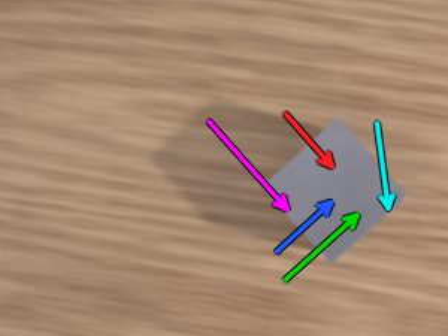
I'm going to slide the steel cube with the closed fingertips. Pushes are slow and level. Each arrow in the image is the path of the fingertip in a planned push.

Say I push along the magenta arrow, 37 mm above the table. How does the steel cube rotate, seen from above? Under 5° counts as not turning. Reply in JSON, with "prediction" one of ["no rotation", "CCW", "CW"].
{"prediction": "CCW"}
